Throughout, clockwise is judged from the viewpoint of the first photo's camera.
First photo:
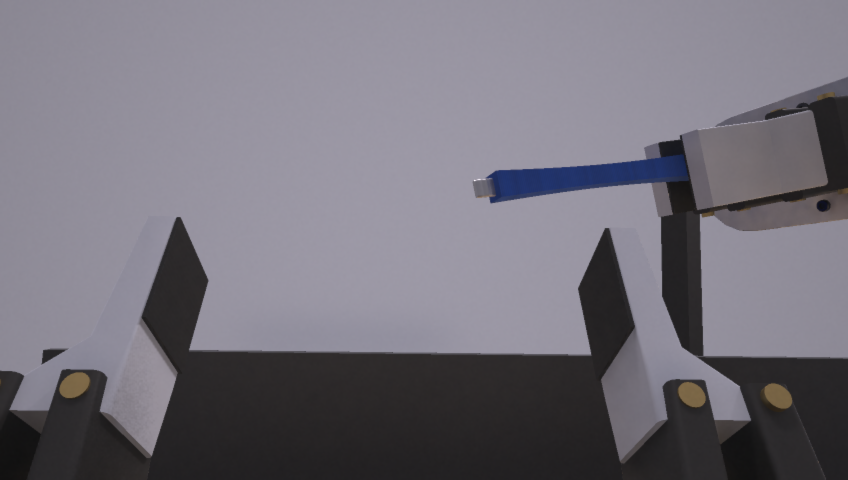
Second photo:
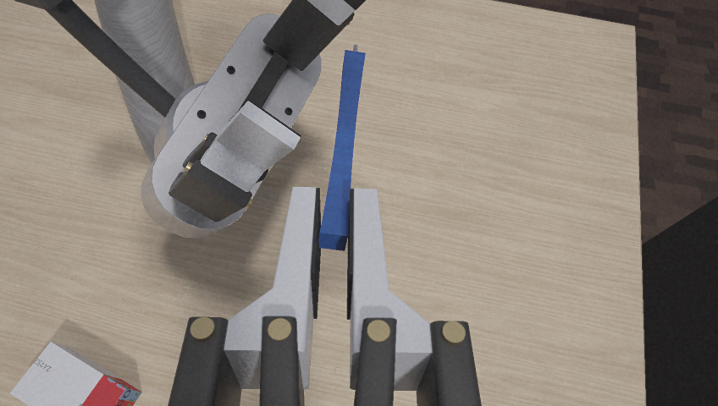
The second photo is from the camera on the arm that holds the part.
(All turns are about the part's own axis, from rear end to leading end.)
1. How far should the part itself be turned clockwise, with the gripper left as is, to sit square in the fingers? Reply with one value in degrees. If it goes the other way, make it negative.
5.4
